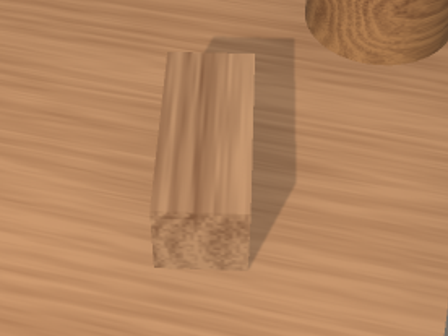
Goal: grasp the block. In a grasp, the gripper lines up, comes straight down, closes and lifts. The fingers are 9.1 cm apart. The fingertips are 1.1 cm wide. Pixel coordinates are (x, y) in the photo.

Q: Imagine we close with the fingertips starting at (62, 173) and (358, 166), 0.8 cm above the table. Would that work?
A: Yes
